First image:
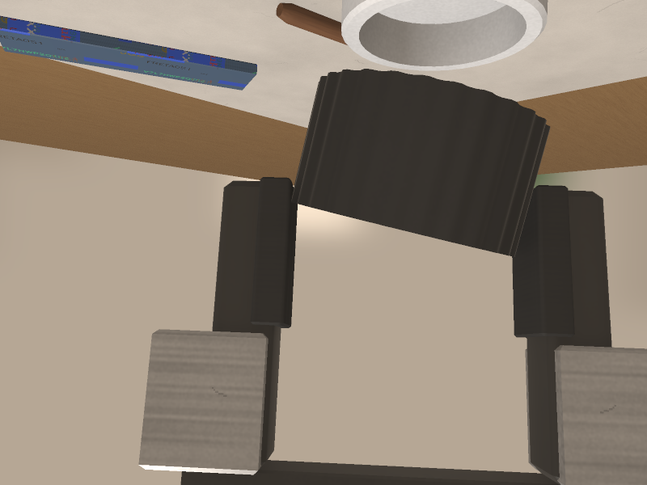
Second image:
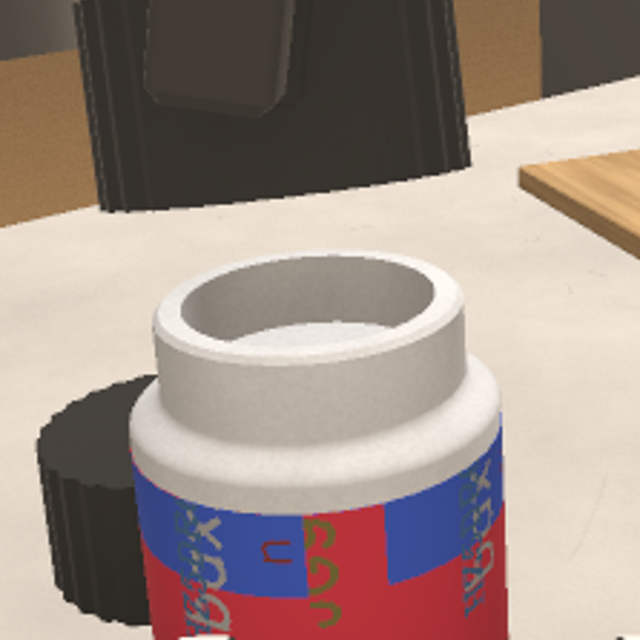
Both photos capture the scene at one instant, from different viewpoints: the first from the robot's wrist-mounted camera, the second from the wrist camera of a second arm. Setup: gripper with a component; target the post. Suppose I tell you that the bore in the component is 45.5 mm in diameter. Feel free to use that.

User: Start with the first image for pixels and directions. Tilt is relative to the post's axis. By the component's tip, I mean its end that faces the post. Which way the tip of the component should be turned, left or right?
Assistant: It should be turned to the left.
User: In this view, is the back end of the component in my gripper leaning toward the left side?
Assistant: Yes
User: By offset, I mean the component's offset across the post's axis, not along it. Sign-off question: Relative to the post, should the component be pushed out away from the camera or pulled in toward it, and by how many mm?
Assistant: In toward the camera, 1.7 mm
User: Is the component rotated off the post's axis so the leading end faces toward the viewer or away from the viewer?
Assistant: toward
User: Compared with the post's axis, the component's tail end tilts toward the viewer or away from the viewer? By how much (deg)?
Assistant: away, 3°
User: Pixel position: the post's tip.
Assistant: (439, 36)
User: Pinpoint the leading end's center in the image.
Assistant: (429, 110)
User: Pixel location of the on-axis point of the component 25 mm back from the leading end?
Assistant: (402, 218)
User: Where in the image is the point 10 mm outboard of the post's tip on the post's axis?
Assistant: (438, 81)
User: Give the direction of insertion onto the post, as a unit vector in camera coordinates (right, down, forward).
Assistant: [0.03, -1.00, 0.01]
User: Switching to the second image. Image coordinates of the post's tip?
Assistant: (308, 297)
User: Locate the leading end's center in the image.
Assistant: (288, 186)
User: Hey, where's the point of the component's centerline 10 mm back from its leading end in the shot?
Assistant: (279, 114)
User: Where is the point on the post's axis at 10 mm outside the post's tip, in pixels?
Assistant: (303, 229)
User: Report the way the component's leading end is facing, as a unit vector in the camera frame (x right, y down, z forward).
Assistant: [0.11, 0.99, 0.07]
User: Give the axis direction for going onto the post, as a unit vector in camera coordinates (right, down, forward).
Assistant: [0.05, 0.96, 0.28]
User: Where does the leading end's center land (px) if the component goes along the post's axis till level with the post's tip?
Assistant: (296, 294)
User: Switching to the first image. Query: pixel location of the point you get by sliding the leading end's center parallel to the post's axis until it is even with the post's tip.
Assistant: (432, 40)
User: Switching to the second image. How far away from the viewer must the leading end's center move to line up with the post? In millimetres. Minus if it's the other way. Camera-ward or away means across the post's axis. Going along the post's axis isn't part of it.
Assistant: -1.7
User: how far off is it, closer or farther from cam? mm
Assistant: farther, 1.7 mm
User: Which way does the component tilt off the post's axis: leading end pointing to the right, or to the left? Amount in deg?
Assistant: right, 3°
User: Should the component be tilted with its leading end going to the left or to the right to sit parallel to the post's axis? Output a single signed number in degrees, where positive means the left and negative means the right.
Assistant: 3
